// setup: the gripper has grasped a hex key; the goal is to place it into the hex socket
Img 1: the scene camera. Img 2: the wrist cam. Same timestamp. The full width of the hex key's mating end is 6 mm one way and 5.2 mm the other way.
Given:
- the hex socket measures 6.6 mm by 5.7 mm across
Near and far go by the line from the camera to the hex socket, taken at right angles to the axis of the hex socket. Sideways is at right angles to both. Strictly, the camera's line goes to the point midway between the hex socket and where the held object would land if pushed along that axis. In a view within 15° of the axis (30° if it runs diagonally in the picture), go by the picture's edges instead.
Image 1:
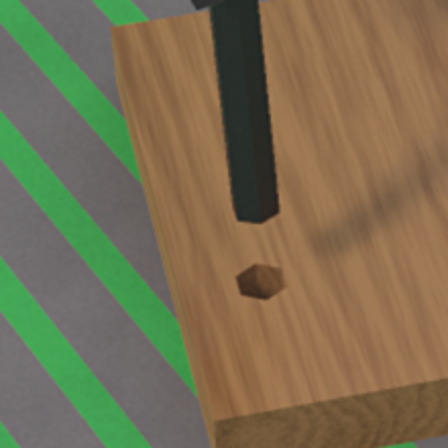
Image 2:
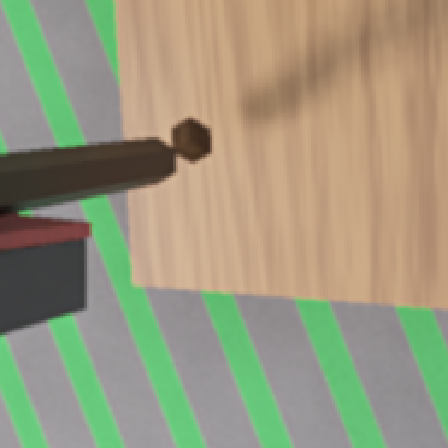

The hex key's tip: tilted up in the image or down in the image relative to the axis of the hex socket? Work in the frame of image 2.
down
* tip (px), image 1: (256, 212)
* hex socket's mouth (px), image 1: (261, 281)
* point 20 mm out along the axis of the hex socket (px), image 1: (253, 157)
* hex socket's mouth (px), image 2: (191, 140)
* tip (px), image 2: (158, 160)
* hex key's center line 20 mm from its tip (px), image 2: (85, 171)
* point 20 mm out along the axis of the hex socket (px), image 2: (131, 173)
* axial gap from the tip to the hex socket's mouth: 11.7 mm
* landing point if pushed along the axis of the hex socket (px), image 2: (191, 142)
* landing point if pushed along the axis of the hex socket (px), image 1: (260, 283)
